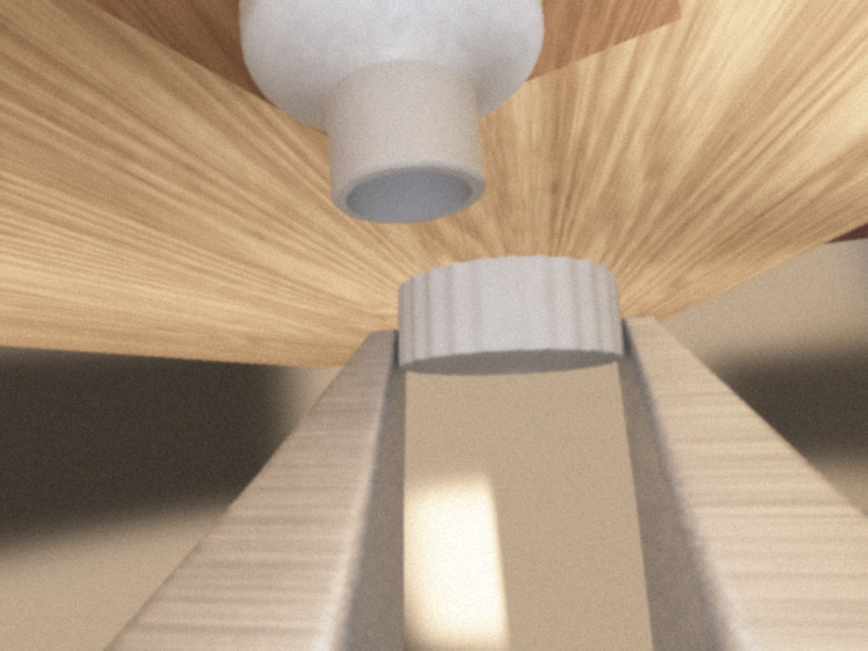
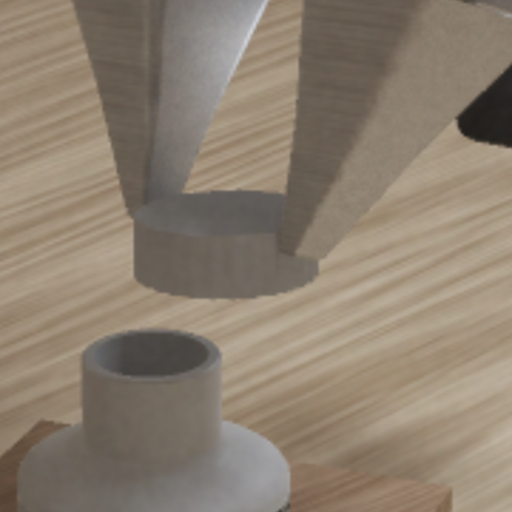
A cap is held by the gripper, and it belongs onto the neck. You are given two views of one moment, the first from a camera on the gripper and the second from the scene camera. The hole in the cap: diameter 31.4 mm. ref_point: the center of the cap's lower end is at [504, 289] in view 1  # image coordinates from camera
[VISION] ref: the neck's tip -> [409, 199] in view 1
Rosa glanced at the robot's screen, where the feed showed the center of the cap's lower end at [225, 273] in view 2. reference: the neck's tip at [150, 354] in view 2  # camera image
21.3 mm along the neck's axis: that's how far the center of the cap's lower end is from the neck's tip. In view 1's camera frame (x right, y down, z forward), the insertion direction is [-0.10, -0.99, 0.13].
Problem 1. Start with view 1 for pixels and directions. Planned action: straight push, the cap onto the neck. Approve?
No. Tilt the cap's back end 4 deg to the right and 4 deg away from the viewer, pivoting on its leading end. Move the cap 16 mm to the left and 7 mm away from the viewer. Then push it straight on.

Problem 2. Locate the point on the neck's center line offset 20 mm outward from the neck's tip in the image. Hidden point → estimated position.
[418, 299]

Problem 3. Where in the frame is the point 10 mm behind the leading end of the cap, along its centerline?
[507, 346]

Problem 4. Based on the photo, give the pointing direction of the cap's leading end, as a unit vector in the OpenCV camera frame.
[-0.03, -0.98, 0.19]

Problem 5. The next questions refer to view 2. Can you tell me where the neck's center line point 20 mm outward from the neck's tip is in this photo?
[149, 268]

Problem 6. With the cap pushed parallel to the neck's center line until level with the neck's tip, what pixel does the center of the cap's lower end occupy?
[224, 366]

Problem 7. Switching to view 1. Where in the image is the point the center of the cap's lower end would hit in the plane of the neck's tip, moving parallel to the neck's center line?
[490, 174]

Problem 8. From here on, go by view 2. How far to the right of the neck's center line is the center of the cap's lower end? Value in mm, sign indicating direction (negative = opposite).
15

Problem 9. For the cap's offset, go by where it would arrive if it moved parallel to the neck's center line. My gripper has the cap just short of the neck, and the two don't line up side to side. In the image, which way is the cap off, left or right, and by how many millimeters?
Right, 15 mm
